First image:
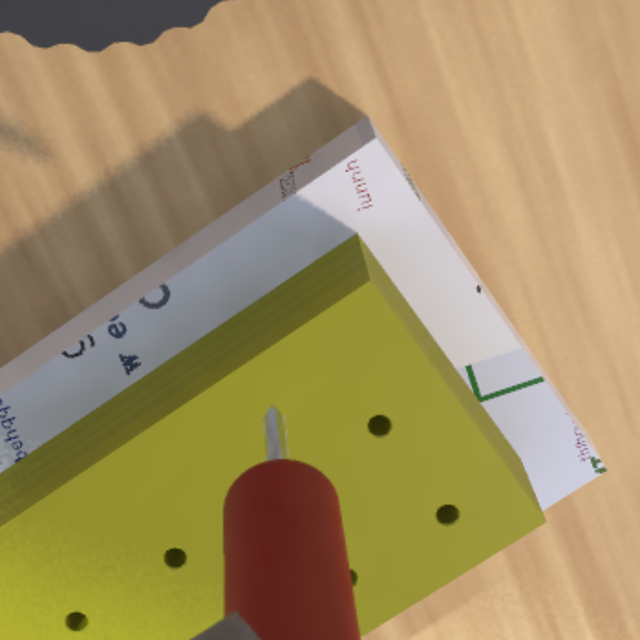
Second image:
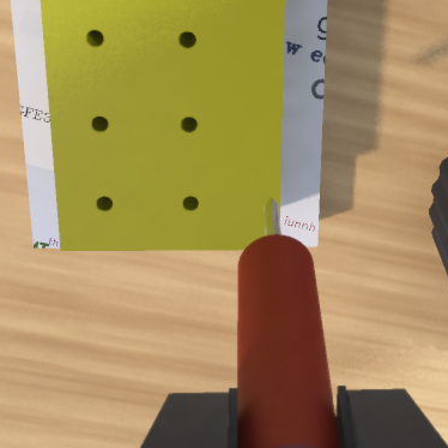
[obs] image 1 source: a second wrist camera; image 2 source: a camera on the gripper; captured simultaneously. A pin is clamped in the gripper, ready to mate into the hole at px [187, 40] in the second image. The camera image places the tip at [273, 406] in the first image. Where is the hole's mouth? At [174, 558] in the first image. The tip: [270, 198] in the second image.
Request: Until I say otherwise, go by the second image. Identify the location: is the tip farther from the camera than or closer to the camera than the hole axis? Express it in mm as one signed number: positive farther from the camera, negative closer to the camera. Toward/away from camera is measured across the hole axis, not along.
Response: 21

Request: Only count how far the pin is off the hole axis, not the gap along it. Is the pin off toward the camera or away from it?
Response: away

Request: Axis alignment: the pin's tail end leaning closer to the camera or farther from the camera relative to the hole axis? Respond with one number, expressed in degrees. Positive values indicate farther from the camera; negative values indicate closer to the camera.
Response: 0
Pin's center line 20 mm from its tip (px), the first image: [281, 507]
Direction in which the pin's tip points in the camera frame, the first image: [-0.09, -0.40, 0.91]
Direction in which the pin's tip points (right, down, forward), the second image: [-0.09, -0.40, 0.91]
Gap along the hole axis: 9 mm
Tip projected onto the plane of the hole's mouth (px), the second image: [269, 172]
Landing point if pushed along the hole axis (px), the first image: [269, 367]
